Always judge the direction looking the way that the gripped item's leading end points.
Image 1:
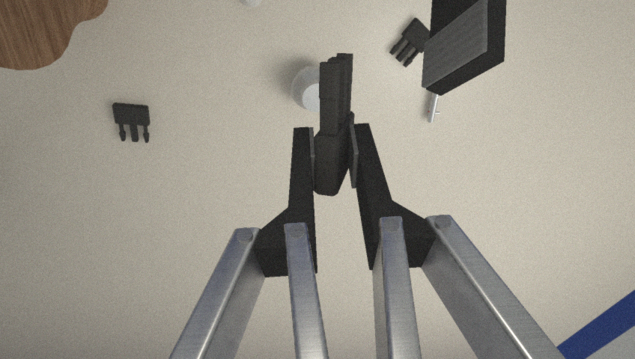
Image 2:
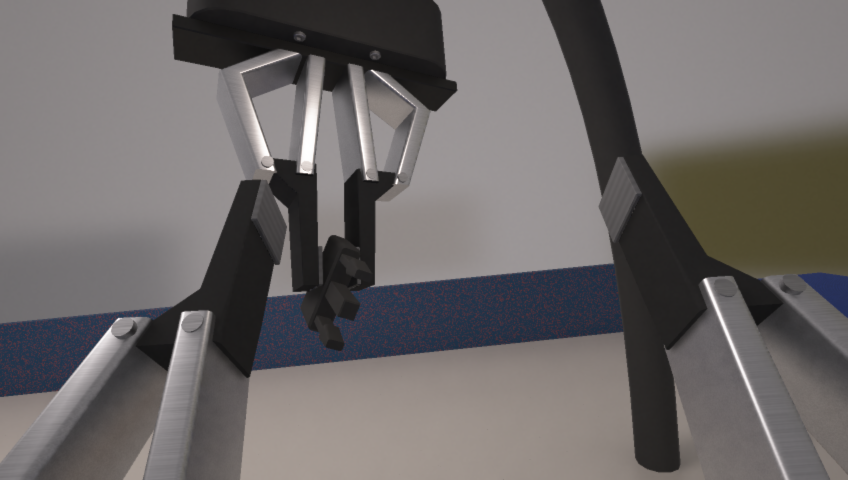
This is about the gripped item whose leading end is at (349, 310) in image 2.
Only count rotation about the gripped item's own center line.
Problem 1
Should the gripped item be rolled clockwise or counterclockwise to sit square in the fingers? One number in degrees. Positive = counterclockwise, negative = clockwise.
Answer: -17
